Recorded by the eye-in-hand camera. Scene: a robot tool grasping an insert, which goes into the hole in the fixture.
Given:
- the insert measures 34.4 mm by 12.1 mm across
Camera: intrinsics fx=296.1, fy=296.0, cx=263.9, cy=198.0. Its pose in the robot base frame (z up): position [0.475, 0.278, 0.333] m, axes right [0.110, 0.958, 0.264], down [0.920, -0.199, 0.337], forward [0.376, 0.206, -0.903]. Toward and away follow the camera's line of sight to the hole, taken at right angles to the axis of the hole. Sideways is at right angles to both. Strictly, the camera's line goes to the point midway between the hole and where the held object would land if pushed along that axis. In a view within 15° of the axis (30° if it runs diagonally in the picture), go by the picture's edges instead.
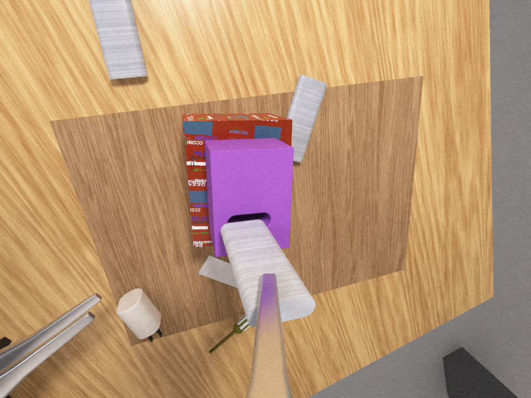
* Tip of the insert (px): [243, 228]
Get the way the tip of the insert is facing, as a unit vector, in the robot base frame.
[-0.01, 0.00, -1.00]
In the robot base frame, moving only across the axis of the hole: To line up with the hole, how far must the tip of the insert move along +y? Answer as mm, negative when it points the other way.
7.3
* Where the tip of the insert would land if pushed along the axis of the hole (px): [240, 223]
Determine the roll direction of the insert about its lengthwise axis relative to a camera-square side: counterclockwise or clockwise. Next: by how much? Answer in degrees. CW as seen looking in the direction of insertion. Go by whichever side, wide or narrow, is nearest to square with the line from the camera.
Clockwise, 21 deg
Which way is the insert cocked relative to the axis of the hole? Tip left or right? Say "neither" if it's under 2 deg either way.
neither
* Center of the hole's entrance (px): [249, 222]
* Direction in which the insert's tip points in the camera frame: [-0.27, -0.34, 0.90]
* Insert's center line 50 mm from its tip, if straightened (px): [259, 264]
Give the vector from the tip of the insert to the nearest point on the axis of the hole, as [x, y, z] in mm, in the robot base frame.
[1.0, 7.3, 0.0]
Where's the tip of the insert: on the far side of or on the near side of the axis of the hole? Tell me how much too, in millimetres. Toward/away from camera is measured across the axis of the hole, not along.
Near side, 3.0 mm
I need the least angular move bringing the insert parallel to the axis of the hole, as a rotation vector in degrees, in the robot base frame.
[0, 0, 0]
